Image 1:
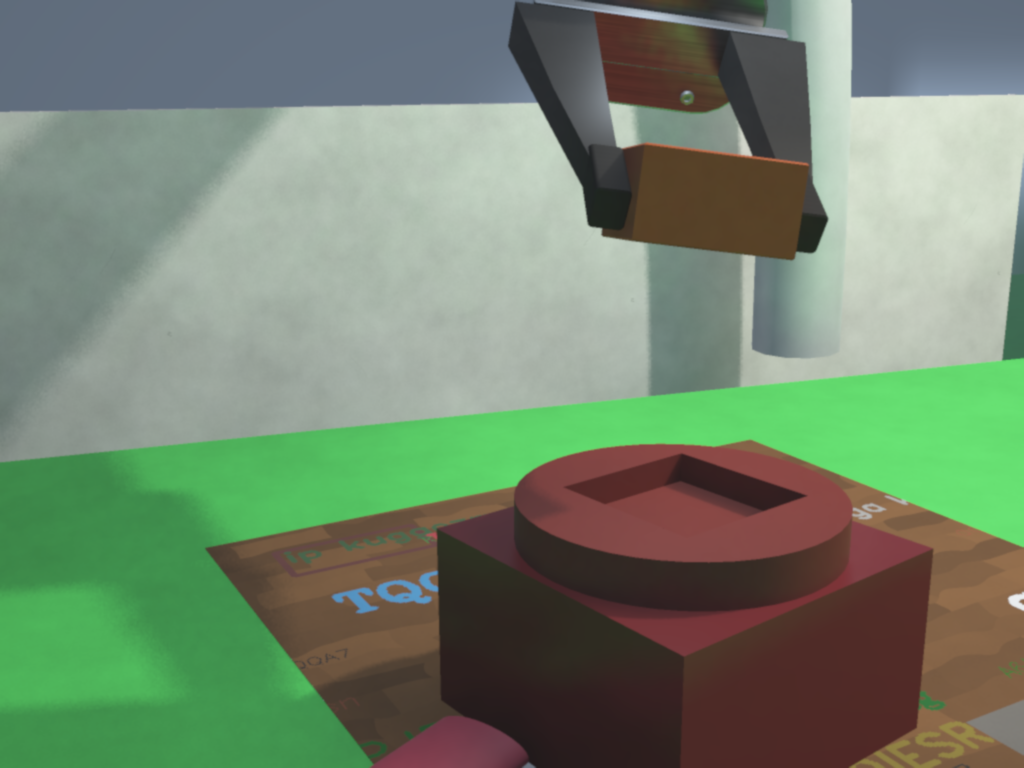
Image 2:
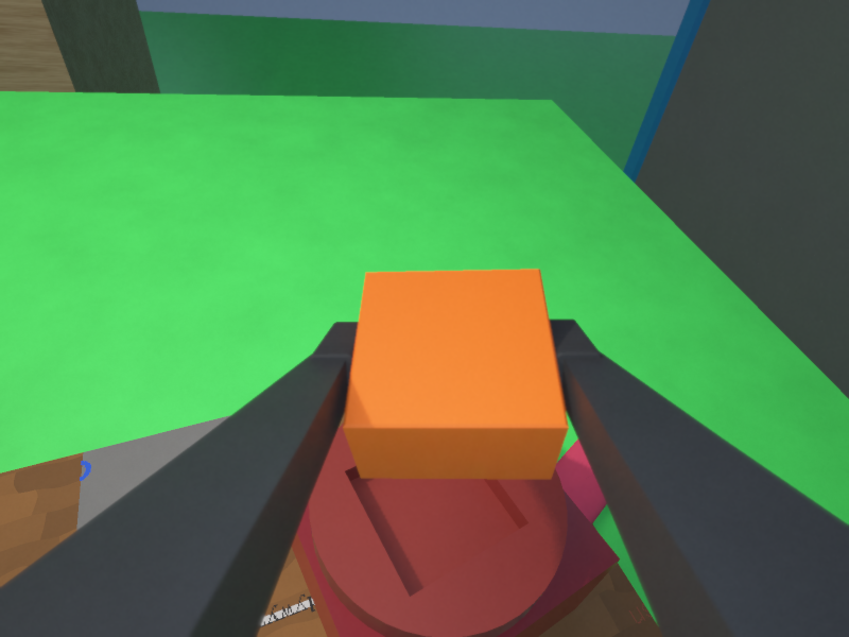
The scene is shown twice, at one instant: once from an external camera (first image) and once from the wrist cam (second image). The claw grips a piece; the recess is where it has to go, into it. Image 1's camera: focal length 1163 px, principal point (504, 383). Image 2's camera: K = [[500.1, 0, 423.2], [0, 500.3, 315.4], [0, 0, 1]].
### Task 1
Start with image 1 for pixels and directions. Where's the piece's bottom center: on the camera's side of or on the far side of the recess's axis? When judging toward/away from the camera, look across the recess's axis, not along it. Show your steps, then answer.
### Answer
Image 1: bottom at (692, 247), recess at (684, 491)
Image 2: bottom at (453, 398), recess at (434, 496)
Let g be the gap along the axis, d the offset away from image 1's camera, and s the offset to the right in image 1
s ≈ 0.0 mm
In image 1 it looks 69.0 mm out along the axis: 0.94 g + 0.34 d = 69.0
In image 2 it looks 25.1 mm out along the axis: 0.46 g - 0.88 d + 0.06 s = 25.1
Solving: g = 70.4 mm, d = 8.3 mm
So: far side

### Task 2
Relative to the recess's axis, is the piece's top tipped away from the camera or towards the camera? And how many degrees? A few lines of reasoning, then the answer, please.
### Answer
If it were straight, the piece would be seen about 82° from end-on
It's seen about 90° from end-on
Its top leans 90 - 82 = 8° away from the camera, so its bottom points towards the camera
So: away, 8°

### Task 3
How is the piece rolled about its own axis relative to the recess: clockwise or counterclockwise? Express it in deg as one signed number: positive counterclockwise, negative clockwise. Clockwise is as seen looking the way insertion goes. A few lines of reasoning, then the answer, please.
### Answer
Across its bottom, its midline runs from (617, 238) to (765, 256)
Matched to the recess, that would run from (637, 241) to (742, 253)
So it's rolled about 32° clockwise
So: -32

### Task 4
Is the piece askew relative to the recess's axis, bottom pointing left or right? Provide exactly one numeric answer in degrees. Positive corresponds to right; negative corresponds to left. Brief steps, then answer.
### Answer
Bottom at (692, 247)
20 mm back along its center line: (702, 177)
If it were straight, that would be at (694, 176)
The difference has a component of 7.7 px right
At about 3.61 px/mm, that's 7.7 / 3.61 = 2.1 mm
Its top leans asin(2.1 / 20) = 6° that way, so its bottom points left
So: -6
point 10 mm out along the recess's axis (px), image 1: (685, 458)
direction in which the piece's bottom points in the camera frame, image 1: [-0.12, 0.98, 0.14]
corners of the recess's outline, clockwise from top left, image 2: (344, 471), (453, 420), (529, 523), (409, 596)
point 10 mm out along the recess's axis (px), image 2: (437, 483)
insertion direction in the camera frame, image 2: [-0.09, 0.73, 0.68]
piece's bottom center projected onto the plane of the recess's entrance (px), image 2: (428, 517)
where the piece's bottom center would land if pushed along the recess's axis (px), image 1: (684, 481)

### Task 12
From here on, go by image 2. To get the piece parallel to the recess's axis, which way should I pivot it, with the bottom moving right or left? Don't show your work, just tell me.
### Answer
left

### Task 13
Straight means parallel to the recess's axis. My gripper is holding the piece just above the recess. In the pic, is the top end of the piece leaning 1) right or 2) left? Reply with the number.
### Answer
2
